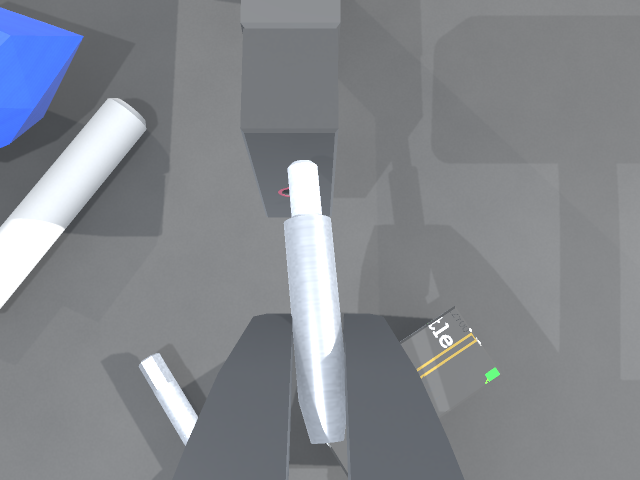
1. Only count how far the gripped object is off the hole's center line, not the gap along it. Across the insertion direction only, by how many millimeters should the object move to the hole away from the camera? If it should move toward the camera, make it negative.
+33.4 mm
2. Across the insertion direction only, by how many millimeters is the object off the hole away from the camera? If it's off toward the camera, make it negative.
-33.4 mm
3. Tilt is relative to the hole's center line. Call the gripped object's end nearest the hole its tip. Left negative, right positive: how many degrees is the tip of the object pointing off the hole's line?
-5°
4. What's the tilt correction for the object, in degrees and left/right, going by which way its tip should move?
5° right
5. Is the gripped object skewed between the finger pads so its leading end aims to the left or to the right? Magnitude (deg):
5 degrees left
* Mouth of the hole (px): (295, 192)
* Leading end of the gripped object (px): (302, 163)
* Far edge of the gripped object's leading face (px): (301, 167)
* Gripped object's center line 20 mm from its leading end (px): (311, 270)
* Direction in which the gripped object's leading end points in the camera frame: [-0.09, -0.97, 0.23]
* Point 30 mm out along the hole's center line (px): (294, 320)
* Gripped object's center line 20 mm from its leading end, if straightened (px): (301, 270)
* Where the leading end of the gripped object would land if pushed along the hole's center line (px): (302, 139)
